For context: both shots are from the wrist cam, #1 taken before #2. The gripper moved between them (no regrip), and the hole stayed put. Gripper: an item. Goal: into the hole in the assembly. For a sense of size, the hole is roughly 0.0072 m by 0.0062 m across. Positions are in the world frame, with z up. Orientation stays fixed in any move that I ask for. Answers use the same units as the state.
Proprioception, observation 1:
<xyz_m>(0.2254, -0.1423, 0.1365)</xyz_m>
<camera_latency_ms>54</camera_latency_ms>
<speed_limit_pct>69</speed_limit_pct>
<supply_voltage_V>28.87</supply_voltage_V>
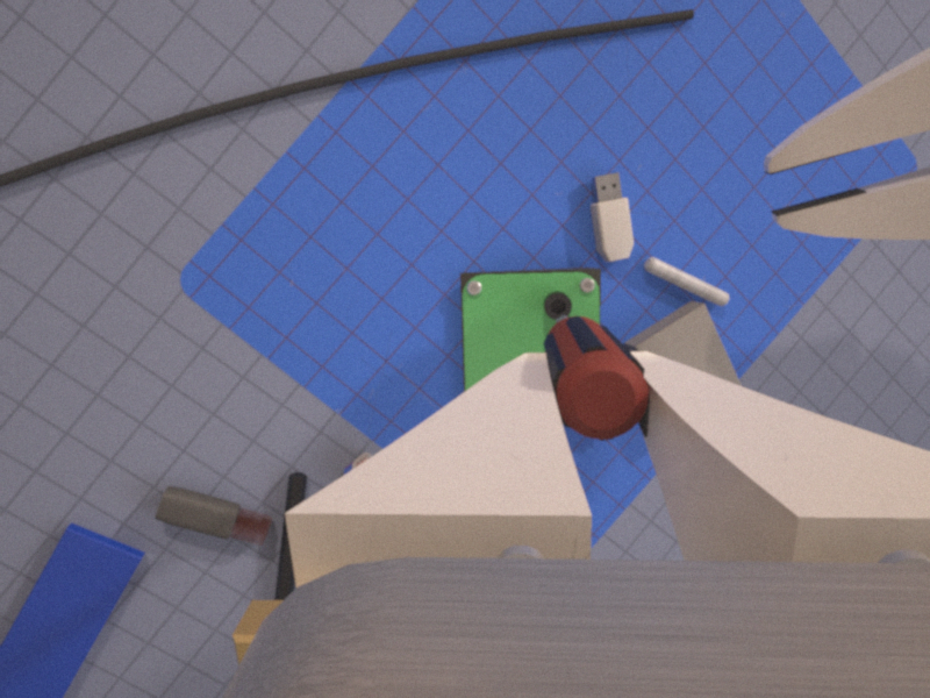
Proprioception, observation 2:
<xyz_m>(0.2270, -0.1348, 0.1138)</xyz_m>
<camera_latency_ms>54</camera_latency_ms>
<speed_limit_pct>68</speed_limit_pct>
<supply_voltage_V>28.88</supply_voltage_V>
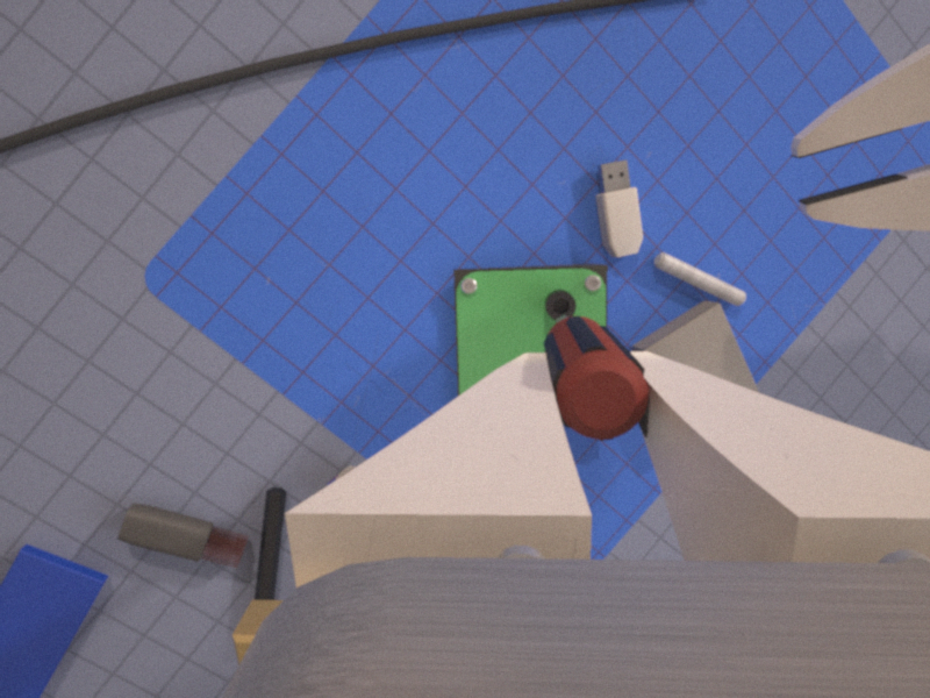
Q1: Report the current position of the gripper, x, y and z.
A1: (0.2270, -0.1348, 0.1138)

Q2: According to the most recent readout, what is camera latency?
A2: 54 ms

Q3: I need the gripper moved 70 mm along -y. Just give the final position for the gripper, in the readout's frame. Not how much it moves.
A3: (0.2270, -0.2048, 0.1138)

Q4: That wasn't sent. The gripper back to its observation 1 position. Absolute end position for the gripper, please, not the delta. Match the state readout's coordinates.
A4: (0.2254, -0.1423, 0.1365)
